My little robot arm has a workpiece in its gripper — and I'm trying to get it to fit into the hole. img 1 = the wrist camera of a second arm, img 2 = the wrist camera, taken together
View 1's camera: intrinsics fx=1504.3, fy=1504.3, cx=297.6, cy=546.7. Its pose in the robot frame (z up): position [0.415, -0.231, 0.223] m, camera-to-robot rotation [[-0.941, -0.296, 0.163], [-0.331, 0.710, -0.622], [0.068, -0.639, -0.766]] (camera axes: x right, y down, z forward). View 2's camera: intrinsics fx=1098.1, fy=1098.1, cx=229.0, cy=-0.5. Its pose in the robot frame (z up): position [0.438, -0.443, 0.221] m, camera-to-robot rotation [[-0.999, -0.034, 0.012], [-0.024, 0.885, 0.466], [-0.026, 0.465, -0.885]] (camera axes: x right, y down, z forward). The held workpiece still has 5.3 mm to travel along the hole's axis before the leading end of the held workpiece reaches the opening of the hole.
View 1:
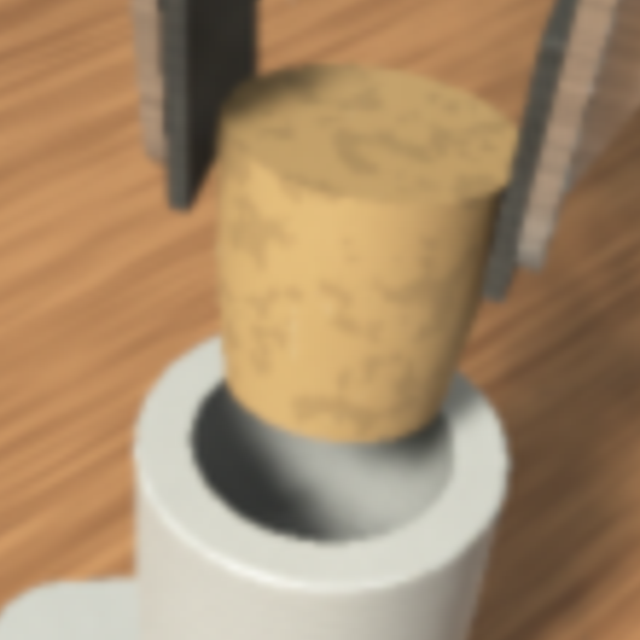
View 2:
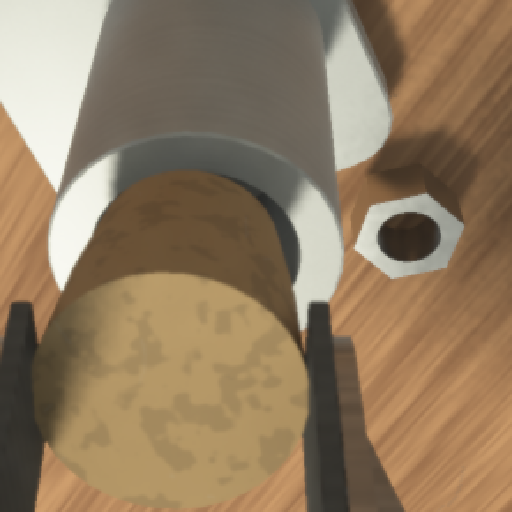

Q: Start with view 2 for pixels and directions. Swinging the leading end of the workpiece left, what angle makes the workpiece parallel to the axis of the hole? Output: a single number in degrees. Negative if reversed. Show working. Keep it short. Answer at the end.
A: Leading end at (187, 253)
20 mm back along its center line: (175, 347)
If it were straight, that would be at (177, 371)
The difference has a component of 3.6 px left
At about 8.82 px/mm, that's 3.6 / 8.82 = 0.4 mm
Its rear end leans asin(0.4 / 20) = 1° that way, so its leading end points right
So: 1
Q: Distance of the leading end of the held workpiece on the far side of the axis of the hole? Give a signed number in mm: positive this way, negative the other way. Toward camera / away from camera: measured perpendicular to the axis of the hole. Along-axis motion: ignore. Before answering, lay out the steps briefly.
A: View 2: leading end at (187, 253), hole at (195, 256)
View 1: leading end at (335, 374), hole at (323, 441)
Let g be the gap along the axis, d the offset away from view 2's camera, and s the offset to the right in view 2
s ≈ -1.1 mm
In view 2 it looks -0.3 mm out along the axis: 0.66 g + 0.75 d = -0.3
In view 1 it looks 7.3 mm out along the axis: 0.7 g - 0.69 d - 0.21 s = 7.3
Solving: g = 5.2 mm, d = -5.0 mm
So: -5.0
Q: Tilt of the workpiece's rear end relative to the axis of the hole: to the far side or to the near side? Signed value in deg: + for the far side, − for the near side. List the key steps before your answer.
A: If it were straight, the workpiece would be seen about 41° from end-on
It's seen about 31° from end-on
Its rear end leans 41 - 31 = 10° to the near side, so its leading end points to the far side
So: -10
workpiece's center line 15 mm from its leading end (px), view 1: (354, 252)
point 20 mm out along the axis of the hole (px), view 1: (339, 300)
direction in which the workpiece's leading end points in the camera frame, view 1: [-0.11, 0.75, 0.65]
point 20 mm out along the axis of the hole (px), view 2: (186, 368)
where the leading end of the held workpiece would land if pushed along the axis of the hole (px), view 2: (189, 227)
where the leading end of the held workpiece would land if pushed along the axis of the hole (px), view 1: (330, 409)
